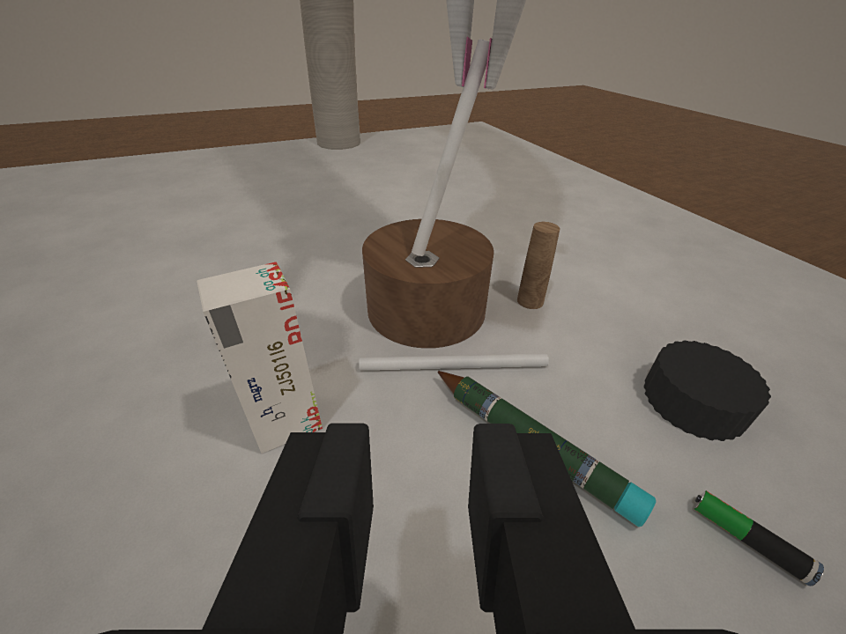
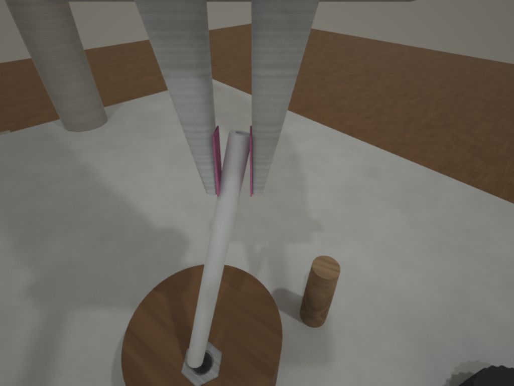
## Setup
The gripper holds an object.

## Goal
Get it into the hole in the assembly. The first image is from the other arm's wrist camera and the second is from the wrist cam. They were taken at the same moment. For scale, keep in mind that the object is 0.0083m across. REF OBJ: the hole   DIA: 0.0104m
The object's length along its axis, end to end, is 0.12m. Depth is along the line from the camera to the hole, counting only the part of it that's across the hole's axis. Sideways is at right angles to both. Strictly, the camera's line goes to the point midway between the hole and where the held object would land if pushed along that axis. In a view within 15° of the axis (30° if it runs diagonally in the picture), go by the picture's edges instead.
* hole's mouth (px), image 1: [422, 258]
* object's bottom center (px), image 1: [417, 253]
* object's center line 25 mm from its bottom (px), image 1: [429, 216]
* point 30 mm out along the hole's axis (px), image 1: [423, 214]
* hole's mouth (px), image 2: [202, 361]
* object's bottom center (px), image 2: [195, 359]
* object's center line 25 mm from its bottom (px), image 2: [201, 326]
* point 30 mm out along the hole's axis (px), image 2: [193, 337]
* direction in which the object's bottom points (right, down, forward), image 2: [-0.22, 0.89, 0.40]
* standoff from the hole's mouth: 3.1 mm
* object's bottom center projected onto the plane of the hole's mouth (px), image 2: [195, 362]
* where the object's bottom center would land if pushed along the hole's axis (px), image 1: [417, 257]
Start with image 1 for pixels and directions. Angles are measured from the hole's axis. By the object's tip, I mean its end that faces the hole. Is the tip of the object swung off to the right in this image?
No.
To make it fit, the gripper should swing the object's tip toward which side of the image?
Right
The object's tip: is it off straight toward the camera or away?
Toward, by 11°.
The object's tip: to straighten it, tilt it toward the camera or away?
Away, by 11°.
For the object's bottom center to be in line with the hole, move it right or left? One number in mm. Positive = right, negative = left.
3.1
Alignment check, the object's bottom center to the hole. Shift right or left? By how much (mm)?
3.1 mm right
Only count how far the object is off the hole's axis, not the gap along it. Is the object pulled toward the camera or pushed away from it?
pushed
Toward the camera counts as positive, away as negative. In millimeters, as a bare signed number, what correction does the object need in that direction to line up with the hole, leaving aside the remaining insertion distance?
0.8
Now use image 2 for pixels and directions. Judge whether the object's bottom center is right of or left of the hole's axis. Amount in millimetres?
2.9 mm left
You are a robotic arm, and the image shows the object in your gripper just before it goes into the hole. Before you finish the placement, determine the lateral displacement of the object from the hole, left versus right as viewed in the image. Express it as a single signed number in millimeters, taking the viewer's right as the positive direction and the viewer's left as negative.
-2.9 mm
